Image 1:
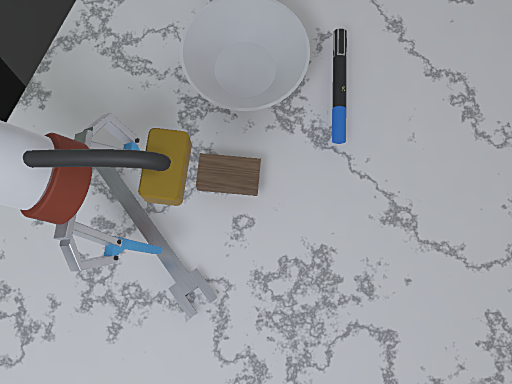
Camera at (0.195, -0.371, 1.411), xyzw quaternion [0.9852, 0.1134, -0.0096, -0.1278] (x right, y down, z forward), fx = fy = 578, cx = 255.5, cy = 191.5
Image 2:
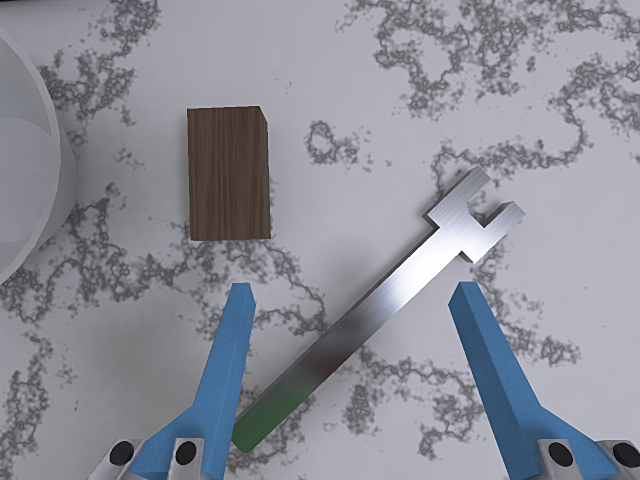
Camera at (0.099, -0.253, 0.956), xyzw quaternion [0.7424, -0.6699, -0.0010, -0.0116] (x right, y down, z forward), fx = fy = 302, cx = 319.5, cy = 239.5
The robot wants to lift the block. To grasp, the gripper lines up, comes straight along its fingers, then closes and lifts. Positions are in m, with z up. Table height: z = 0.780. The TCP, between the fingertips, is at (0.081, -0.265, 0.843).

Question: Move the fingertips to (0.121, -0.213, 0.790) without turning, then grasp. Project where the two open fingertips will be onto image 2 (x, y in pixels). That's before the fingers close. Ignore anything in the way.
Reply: (189, 197) and (323, 196)

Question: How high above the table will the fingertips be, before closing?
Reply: 0.010 m

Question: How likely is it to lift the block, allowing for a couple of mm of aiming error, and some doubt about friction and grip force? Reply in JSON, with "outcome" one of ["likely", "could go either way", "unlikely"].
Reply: {"outcome": "likely"}

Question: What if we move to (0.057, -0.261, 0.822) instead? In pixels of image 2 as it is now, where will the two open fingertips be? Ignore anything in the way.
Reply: (248, 340) and (415, 340)

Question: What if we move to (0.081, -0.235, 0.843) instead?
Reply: (172, 286) and (370, 285)

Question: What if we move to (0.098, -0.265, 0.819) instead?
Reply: (269, 250) and (433, 249)
